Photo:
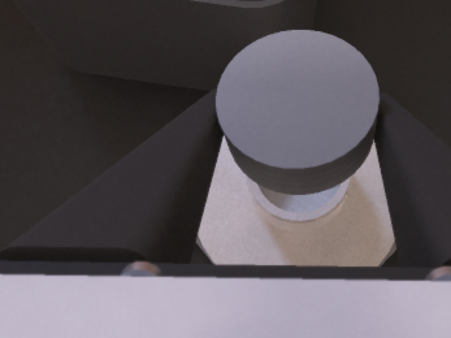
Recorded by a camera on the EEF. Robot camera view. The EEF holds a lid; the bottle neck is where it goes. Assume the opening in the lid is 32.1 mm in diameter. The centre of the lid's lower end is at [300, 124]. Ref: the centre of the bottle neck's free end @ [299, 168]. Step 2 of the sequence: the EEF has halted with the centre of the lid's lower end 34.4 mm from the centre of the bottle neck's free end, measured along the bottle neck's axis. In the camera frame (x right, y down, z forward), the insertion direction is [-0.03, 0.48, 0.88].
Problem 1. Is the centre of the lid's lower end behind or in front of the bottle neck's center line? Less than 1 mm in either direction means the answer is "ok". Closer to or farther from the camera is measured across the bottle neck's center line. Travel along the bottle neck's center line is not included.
ok
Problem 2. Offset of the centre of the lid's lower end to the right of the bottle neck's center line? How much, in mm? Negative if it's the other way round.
0.1
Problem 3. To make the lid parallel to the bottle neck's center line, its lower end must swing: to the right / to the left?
left
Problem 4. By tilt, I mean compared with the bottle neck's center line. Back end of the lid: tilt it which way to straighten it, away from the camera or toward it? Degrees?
Toward the camera, 7°
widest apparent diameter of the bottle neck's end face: 103 px
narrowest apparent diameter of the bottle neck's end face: 100 px
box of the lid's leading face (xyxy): [226, 64, 374, 194]
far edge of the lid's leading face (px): [303, 64]
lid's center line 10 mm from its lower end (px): [298, 102]
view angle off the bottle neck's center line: 17°
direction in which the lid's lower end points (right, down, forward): [0.03, 0.58, 0.81]
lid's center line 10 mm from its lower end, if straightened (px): [301, 107]
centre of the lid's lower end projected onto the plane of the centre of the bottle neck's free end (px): [299, 168]
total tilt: 8°
